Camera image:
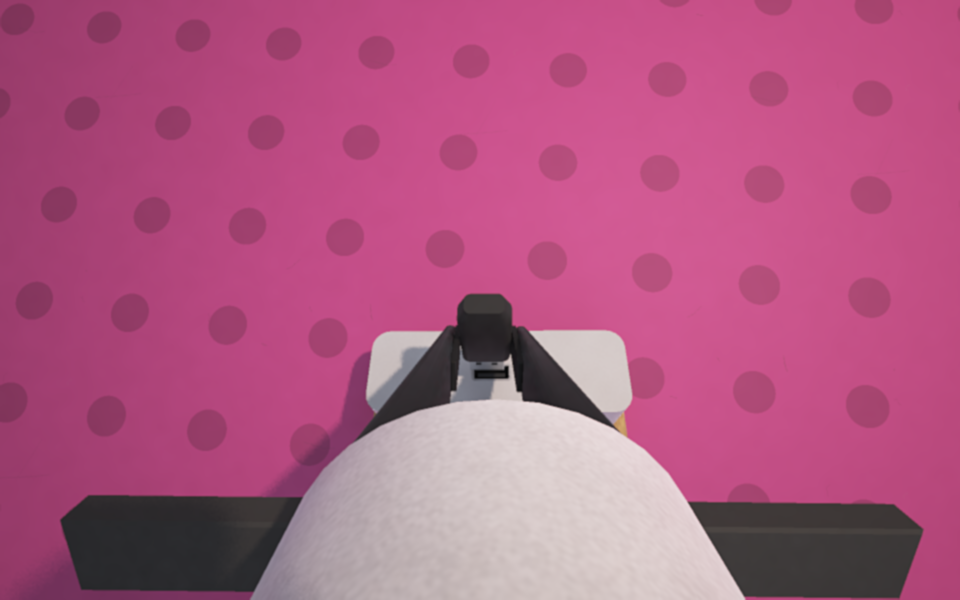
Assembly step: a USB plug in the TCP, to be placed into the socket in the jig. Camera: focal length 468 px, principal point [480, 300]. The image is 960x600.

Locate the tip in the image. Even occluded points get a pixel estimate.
[486, 363]
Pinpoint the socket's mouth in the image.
[491, 372]
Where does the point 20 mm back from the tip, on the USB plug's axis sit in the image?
[485, 339]
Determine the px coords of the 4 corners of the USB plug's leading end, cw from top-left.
[469, 357], [504, 357], [504, 369], [469, 369]
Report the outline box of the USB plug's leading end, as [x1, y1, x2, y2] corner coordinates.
[469, 357, 504, 369]
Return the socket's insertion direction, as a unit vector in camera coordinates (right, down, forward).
[0.04, 0.49, 0.87]
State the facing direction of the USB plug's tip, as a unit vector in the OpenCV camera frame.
[0.03, 0.49, 0.87]
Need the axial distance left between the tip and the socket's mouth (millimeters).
3.7
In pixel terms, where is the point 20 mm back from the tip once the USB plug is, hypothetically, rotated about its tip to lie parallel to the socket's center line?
[485, 340]
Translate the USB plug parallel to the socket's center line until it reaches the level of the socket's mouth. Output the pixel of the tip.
[487, 367]
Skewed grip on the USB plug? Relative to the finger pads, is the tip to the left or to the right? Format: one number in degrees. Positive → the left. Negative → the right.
-2
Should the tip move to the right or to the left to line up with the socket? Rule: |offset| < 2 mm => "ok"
ok
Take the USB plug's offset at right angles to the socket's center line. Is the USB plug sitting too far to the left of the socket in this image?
Yes
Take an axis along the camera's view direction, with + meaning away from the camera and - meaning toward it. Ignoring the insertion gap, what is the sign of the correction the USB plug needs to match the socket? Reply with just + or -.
-
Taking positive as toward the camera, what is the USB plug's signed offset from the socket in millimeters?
-1.8 mm
